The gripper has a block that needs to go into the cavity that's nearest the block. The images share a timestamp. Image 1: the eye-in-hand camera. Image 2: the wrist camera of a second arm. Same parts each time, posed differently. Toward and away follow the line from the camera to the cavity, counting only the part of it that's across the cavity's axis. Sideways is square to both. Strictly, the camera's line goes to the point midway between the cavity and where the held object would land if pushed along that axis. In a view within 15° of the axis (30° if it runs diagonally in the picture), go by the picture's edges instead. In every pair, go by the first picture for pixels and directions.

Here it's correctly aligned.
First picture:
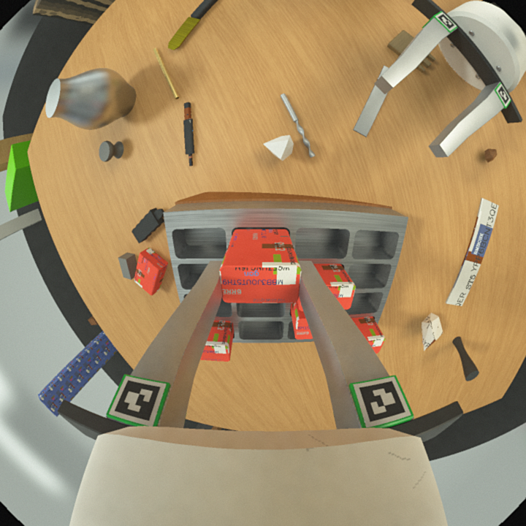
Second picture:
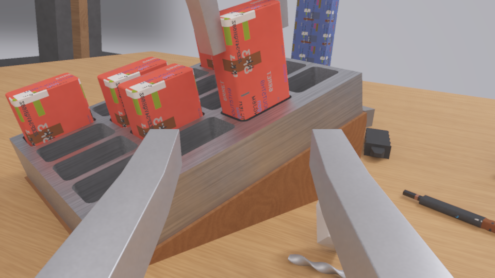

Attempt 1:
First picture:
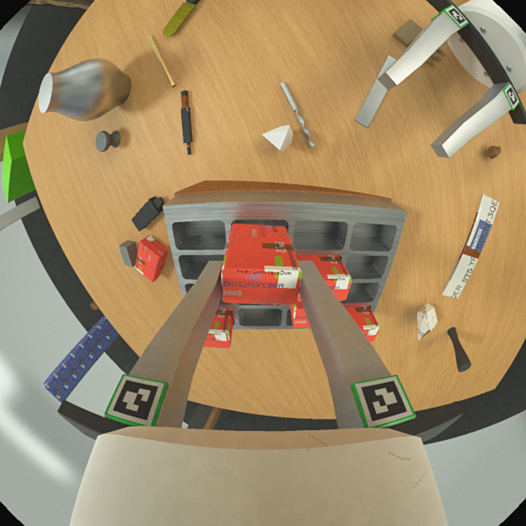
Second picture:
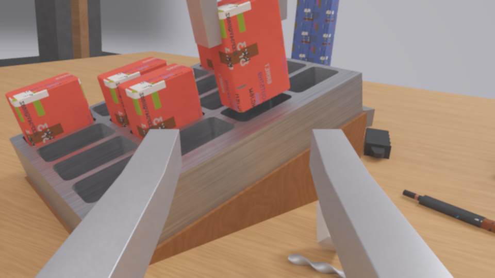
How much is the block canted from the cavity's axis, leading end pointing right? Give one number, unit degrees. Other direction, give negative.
-2

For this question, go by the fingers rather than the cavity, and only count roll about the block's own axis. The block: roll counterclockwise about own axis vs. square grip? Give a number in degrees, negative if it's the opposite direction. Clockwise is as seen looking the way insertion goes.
-4

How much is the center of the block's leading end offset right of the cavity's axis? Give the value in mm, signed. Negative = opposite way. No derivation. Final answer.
-1.3

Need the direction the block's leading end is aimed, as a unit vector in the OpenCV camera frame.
[-0.04, -0.53, 0.84]

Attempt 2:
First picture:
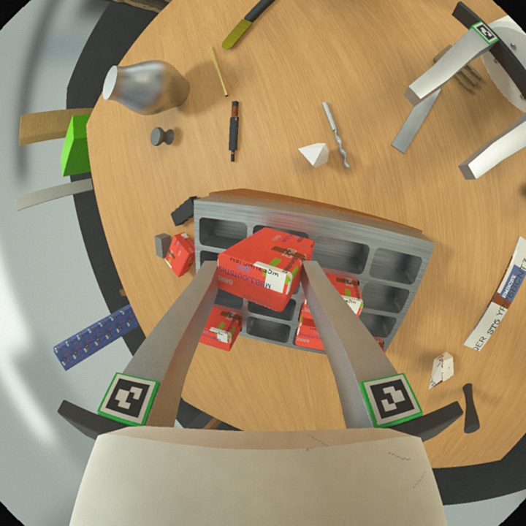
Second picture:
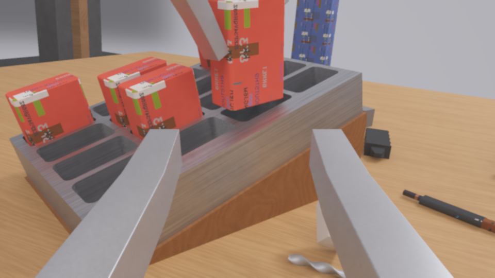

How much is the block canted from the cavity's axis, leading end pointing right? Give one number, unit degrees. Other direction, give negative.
+9

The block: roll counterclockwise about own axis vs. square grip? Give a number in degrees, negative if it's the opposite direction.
-8

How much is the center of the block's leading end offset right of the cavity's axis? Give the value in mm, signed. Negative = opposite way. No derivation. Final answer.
+6.5

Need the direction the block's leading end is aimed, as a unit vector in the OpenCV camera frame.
[0.41, -0.38, 0.83]
